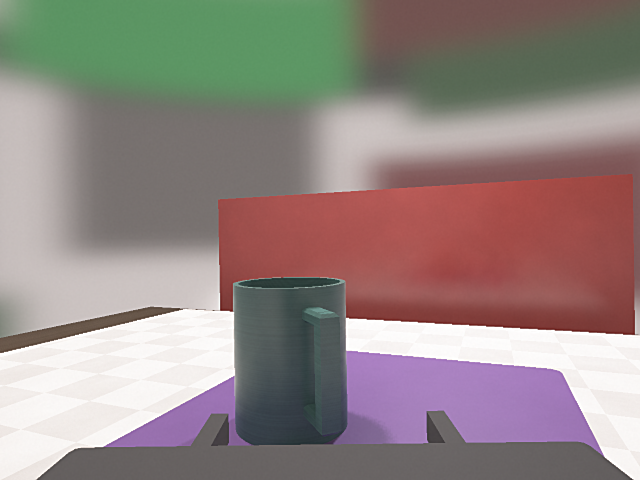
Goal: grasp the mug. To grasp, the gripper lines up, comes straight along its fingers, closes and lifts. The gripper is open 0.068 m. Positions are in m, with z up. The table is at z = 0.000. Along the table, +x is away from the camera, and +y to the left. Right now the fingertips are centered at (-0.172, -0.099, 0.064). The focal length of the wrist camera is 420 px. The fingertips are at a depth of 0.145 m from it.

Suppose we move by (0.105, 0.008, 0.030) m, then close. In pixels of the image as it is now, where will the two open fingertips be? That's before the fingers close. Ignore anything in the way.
(253, 297) and (368, 295)

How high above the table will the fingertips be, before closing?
0.094 m

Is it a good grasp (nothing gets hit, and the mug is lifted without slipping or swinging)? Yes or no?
No

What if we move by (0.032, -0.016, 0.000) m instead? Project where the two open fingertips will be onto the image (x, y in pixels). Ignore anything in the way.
(283, 391) and (444, 389)

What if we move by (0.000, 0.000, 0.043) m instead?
(227, 303) and (424, 300)

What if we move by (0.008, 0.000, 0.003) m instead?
(232, 409) and (419, 406)

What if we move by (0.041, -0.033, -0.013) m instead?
(323, 414) and (476, 412)

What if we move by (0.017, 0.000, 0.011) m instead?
(238, 378) and (414, 376)

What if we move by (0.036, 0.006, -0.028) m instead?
(234, 454) and (391, 452)

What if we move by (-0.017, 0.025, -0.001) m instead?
(134, 457) and (357, 454)

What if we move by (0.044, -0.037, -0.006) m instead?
(333, 394) and (484, 392)
